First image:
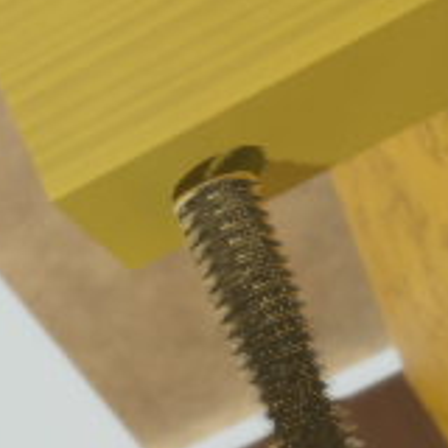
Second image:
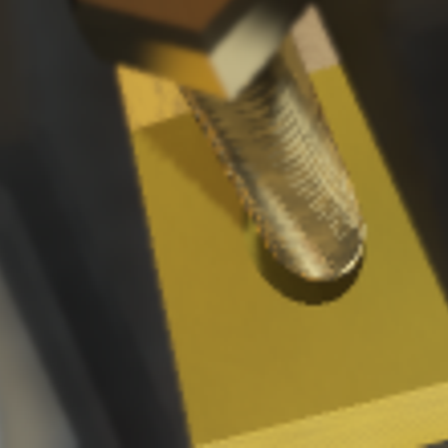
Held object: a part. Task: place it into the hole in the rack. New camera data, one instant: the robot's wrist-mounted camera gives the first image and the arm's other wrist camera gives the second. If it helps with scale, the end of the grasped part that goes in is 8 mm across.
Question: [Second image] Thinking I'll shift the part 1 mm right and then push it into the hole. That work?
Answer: Not yet. That move goes the wrong way. Swing the part's rear end 4 degrees left and 7 degrees down in the image, pivoting on its leading end. Move the part 1 mm left. Then guide it straight in.
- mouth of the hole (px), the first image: (220, 178)
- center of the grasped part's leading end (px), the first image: (213, 191)
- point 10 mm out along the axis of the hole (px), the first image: (270, 277)
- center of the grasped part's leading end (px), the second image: (311, 221)
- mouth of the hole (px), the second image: (302, 230)
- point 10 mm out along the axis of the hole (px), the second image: (272, 203)
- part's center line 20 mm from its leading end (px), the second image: (262, 119)
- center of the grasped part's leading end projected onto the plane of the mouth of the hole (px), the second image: (313, 223)
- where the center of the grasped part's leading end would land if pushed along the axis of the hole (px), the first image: (210, 185)
